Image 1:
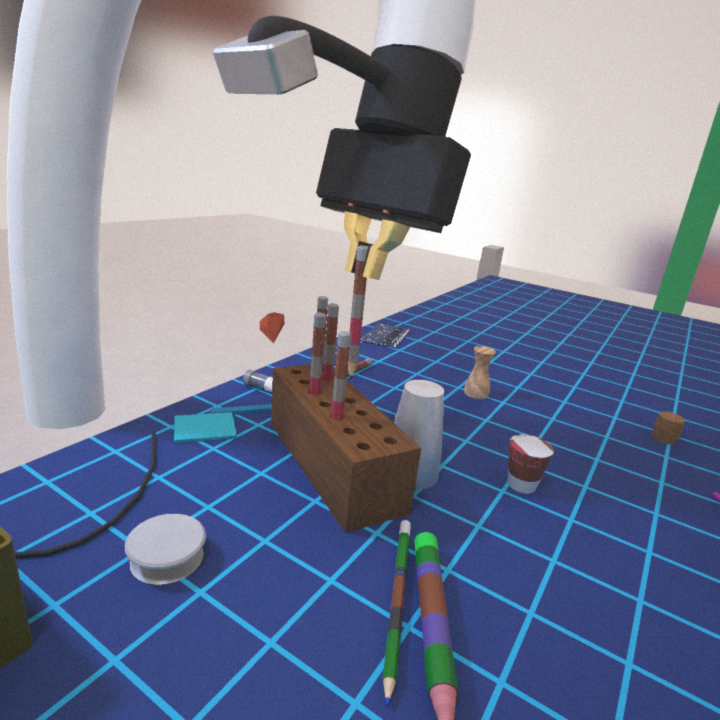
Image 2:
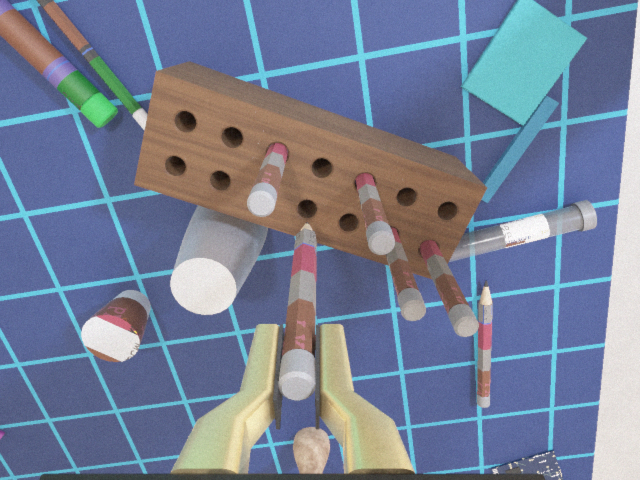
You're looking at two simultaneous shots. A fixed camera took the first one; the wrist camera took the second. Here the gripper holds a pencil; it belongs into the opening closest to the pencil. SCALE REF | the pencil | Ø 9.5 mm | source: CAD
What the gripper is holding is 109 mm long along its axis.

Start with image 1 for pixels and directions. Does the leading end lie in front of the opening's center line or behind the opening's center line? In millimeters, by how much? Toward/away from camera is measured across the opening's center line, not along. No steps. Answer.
0 mm
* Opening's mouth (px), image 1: (349, 400)
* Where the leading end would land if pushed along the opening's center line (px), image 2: (308, 208)
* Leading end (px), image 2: (307, 222)
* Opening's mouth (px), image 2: (306, 209)
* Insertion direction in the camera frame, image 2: [0.00, -0.42, 0.91]
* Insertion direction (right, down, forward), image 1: [-0.09, 0.92, 0.38]
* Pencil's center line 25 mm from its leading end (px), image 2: (305, 246)
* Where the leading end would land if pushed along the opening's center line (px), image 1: (348, 400)
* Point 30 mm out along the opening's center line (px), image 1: (353, 367)
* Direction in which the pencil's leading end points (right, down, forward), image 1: [-0.09, 0.92, 0.38]
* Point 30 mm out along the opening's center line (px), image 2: (305, 234)
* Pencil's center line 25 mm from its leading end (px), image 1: (353, 351)
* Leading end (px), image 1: (350, 379)
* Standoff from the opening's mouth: 19 mm
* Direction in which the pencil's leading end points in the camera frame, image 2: [0.00, -0.42, 0.91]
